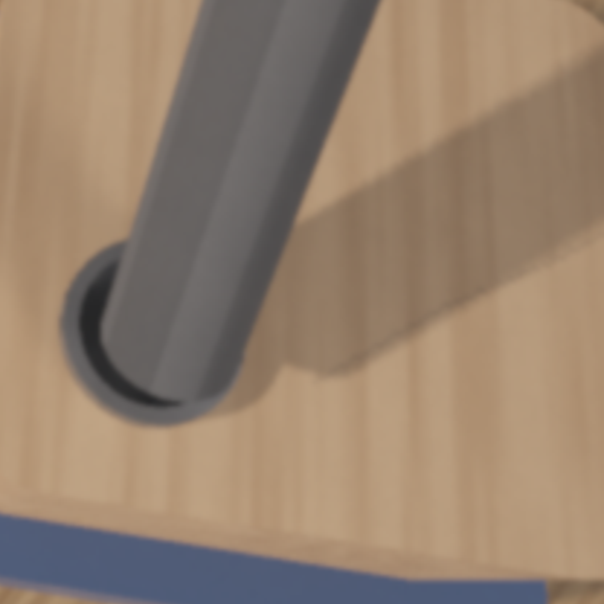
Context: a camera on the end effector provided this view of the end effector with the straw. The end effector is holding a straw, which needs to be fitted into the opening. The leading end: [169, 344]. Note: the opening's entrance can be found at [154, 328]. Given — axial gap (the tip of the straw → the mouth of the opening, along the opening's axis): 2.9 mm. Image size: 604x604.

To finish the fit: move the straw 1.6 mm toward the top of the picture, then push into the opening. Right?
Not yet. Swing the straw's back end 7.0 degrees left and 31.7 degrees toward the bottom of the picture, pivoting on its leading end. Then make that move, and guide it straight in.
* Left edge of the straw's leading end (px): [101, 339]
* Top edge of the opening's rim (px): [147, 252]
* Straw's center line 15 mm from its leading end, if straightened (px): [213, 310]
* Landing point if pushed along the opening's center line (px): [161, 350]
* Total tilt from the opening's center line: 32.7 degrees
